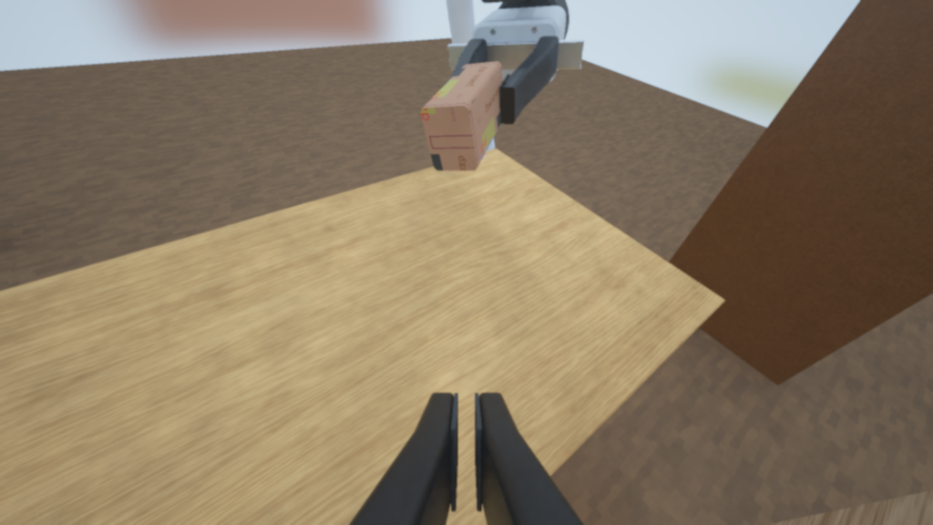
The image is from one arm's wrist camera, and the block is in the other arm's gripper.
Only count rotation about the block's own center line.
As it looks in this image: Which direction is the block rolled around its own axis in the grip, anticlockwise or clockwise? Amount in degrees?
4.1° anticlockwise

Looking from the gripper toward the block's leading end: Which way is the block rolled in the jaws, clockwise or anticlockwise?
Clockwise

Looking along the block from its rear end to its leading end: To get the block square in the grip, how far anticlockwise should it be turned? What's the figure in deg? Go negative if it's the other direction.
4.1
